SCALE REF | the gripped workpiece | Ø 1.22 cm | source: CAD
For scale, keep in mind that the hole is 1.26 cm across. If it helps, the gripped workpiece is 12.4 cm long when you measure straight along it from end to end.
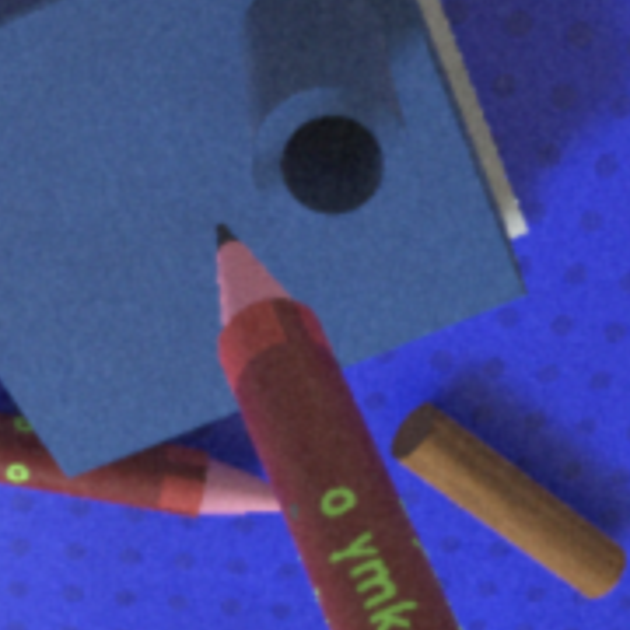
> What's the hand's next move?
Swing the gripped workpiece's tail end 12° left and 11° toward the camera, pivoting on its leading end. Move the gripped workpiece 14.2 mm right and 5.0 mm toward the camera. Then guide it straight in.

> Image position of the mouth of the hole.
(332, 166)

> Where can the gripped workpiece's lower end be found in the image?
(220, 227)

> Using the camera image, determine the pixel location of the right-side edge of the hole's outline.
(384, 162)

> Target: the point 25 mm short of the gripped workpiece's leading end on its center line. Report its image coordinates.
(278, 361)

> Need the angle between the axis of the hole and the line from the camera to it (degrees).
25

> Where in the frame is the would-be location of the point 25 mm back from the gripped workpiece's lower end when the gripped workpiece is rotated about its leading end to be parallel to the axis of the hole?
(227, 333)

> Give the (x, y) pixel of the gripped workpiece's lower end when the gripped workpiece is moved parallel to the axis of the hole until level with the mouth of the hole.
(219, 214)

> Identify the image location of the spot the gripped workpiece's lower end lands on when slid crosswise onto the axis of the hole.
(334, 178)
